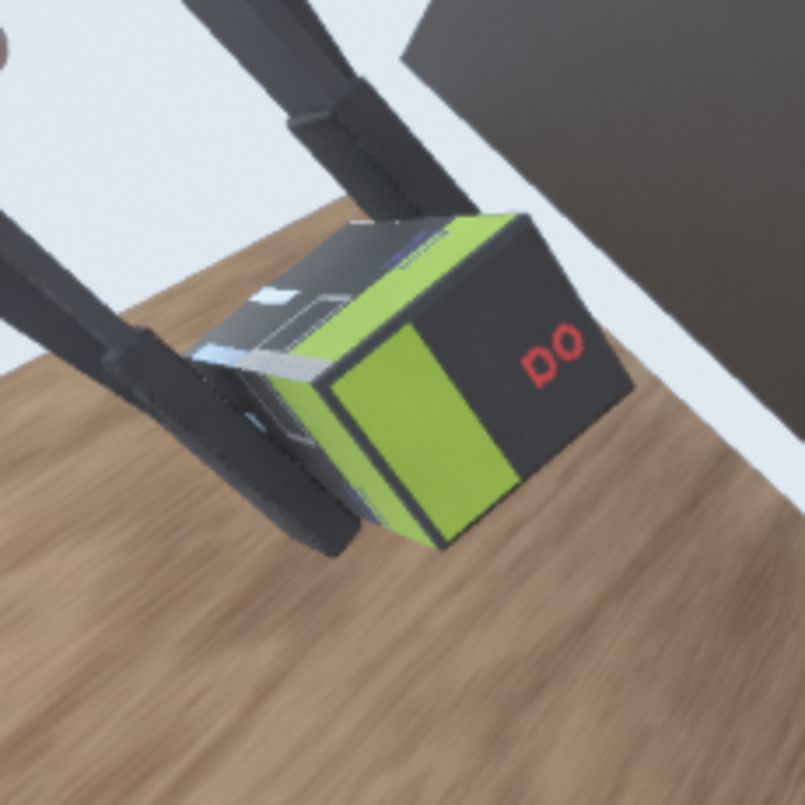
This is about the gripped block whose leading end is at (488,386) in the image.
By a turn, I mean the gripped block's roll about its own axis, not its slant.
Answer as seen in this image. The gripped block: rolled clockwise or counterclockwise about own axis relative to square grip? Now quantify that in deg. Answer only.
clockwise, 10°
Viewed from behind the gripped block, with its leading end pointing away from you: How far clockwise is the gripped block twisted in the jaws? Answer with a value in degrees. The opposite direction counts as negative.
-10
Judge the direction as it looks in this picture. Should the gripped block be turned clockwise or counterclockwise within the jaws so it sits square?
counterclockwise
